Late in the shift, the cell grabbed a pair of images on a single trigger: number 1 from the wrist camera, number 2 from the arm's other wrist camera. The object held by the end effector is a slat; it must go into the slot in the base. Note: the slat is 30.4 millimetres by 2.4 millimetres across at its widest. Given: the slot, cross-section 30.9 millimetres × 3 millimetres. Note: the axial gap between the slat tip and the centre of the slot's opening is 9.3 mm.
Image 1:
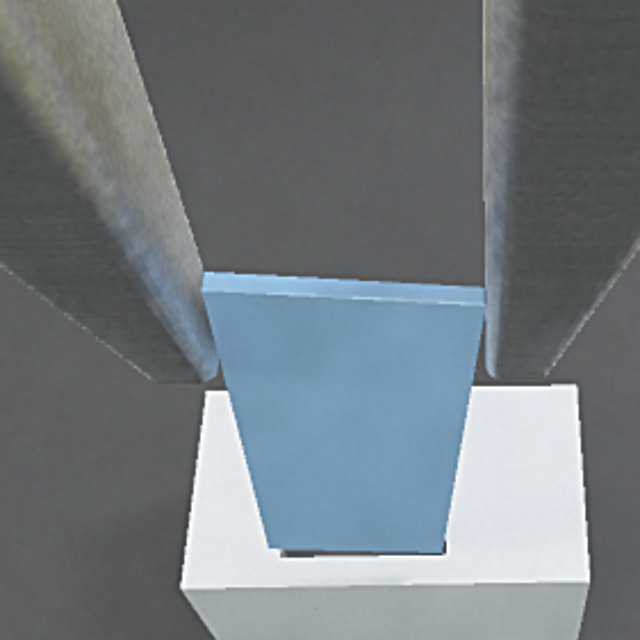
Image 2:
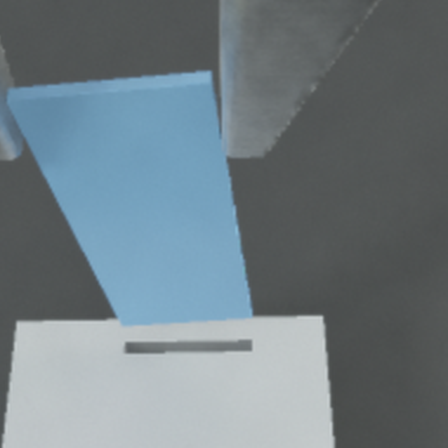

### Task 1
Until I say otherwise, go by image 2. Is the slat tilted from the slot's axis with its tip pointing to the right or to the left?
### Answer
Right
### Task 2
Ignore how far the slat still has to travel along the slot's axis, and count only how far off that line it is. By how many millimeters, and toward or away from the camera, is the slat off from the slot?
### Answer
3.6 mm away from the camera.
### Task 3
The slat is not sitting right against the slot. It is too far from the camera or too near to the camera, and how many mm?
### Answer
Too far from the camera, by 3.6 mm.
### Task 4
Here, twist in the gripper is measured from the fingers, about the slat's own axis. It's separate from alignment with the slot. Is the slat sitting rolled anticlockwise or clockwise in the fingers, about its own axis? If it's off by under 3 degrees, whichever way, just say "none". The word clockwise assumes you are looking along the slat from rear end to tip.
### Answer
none
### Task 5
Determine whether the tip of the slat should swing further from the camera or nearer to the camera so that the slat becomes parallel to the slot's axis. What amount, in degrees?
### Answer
5 degrees further
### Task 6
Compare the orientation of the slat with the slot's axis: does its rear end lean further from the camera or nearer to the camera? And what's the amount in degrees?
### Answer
5 degrees further
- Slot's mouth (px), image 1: (363, 549)
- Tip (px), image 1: (356, 545)
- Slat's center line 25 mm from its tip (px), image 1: (354, 486)
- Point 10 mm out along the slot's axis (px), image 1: (357, 525)
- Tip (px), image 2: (187, 318)
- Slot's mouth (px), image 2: (188, 346)
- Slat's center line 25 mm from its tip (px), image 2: (168, 263)
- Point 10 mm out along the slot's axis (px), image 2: (186, 331)
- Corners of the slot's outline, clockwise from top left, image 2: (124, 342), (252, 339), (252, 351), (124, 353)
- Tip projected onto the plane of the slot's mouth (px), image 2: (188, 332)
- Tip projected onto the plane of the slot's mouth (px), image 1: (362, 566)
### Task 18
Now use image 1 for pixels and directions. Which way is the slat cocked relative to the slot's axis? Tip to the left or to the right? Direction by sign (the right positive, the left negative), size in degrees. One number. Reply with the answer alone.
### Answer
-5
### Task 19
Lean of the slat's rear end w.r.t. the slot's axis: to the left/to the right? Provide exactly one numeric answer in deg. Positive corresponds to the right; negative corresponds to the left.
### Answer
5
